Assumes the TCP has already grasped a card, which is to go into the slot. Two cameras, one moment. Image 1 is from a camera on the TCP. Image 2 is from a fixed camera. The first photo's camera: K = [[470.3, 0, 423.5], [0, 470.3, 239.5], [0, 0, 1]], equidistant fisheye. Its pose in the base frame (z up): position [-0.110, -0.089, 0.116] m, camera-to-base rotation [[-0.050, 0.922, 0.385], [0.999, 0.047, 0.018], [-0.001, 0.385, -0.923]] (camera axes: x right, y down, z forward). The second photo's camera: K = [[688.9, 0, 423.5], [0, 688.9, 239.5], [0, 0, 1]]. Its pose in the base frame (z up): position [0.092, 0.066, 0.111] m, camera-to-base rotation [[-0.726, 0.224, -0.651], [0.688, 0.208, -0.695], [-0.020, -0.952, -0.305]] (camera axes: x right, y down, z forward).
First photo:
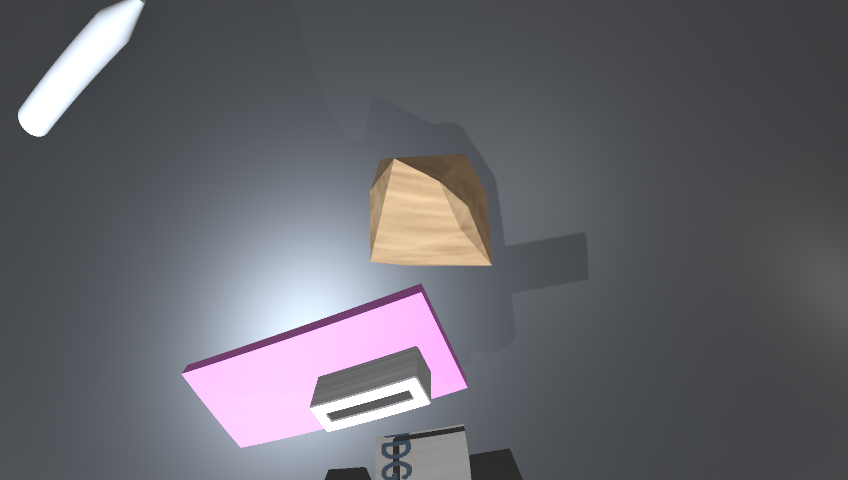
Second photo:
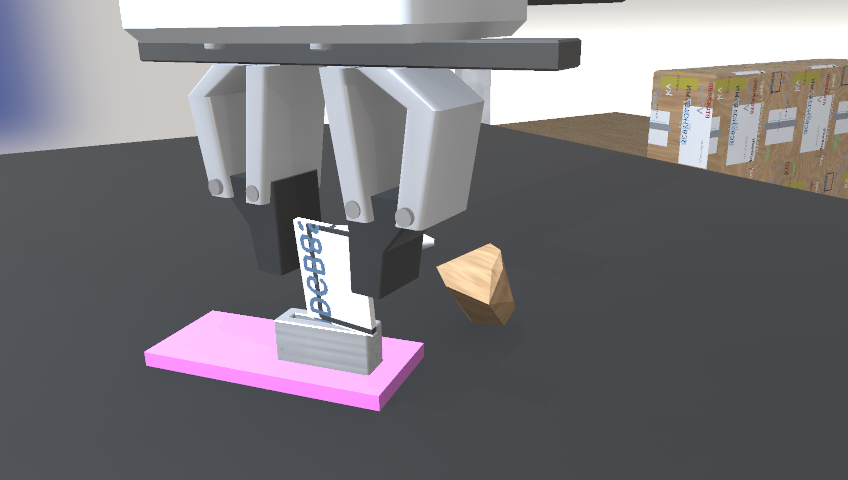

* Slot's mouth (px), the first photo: (368, 407)
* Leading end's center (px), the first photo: (420, 432)
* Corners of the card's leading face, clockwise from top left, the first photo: (375, 436), (463, 423), (464, 427), (377, 441)
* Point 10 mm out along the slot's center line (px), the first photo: (365, 433)
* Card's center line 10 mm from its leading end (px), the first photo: (422, 463)
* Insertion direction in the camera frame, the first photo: [0.00, -0.39, 0.92]
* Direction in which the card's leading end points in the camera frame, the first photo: [-0.06, -0.49, 0.87]
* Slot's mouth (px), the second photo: (327, 320)
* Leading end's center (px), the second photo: (341, 325)
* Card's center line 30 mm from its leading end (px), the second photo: (329, 232)
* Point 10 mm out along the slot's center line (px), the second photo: (325, 290)
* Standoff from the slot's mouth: 0.004 m
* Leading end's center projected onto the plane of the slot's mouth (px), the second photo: (342, 338)
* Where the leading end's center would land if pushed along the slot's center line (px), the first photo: (420, 421)
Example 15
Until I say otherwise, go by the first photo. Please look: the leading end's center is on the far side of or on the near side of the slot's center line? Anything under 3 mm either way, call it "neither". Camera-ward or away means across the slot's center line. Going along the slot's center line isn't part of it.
Far side
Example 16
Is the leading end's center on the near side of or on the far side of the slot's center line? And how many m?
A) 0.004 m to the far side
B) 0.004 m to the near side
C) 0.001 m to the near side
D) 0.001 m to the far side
A
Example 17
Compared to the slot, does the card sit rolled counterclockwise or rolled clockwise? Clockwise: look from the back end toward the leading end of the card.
Clockwise
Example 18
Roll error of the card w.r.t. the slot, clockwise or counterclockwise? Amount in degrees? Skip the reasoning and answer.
Clockwise, 12°
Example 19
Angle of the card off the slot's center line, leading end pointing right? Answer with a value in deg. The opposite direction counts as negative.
-4
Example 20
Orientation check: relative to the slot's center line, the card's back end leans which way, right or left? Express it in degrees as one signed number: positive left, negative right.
-4
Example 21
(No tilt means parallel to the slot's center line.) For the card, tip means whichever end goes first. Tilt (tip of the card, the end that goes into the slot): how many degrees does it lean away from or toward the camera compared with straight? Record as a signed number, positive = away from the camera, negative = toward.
-7°
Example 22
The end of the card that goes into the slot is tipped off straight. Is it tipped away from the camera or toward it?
toward
